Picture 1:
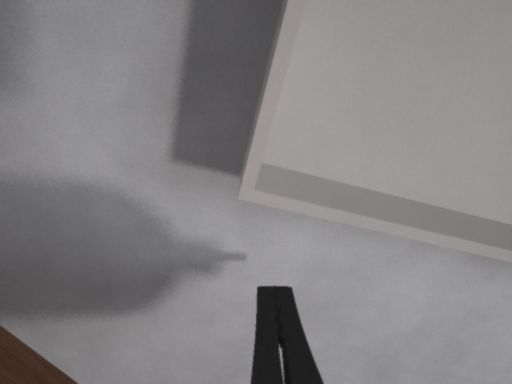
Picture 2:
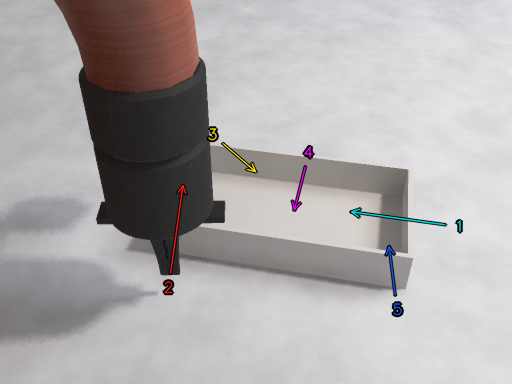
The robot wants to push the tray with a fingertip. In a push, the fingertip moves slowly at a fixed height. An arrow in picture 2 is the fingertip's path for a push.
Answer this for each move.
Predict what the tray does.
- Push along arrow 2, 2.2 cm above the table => It slides, and turns clockwise by about 25° (seen from above).
